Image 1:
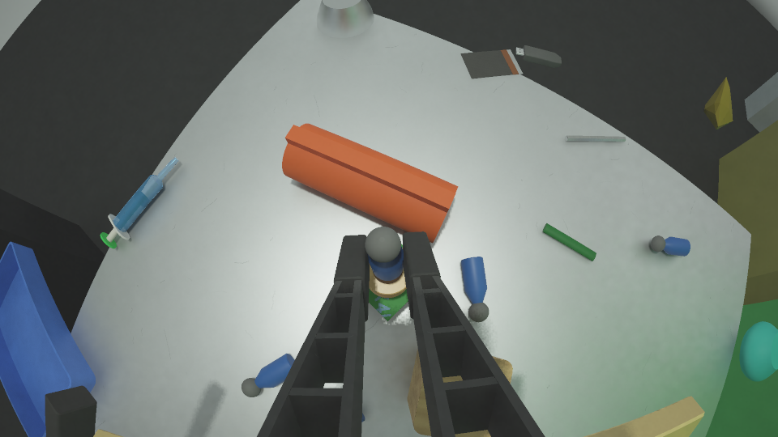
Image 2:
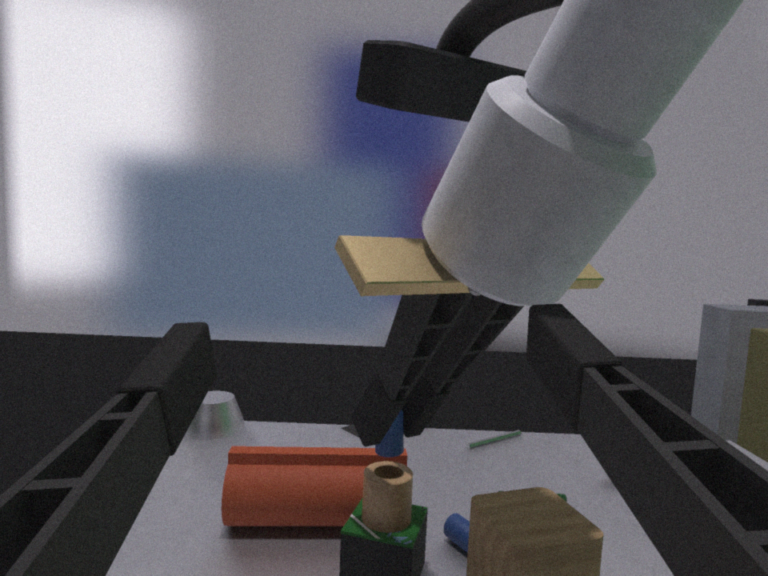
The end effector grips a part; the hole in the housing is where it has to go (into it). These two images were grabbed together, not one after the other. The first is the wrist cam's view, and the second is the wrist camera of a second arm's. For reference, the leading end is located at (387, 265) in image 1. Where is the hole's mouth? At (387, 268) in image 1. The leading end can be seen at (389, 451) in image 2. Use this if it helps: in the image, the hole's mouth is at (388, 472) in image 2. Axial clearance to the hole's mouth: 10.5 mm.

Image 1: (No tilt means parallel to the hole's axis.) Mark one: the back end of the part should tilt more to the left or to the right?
right

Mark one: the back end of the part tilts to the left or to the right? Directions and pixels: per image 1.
left

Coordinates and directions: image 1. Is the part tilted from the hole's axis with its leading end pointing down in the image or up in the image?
Down
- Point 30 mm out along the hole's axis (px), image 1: (387, 257)
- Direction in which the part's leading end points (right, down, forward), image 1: [0.03, 0.35, 0.94]
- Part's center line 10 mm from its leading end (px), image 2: (389, 432)
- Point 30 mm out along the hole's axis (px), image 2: (391, 413)
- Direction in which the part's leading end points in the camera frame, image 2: [0.02, 1.00, 0.07]
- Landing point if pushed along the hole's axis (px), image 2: (388, 472)
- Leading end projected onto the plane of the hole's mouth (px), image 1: (387, 268)
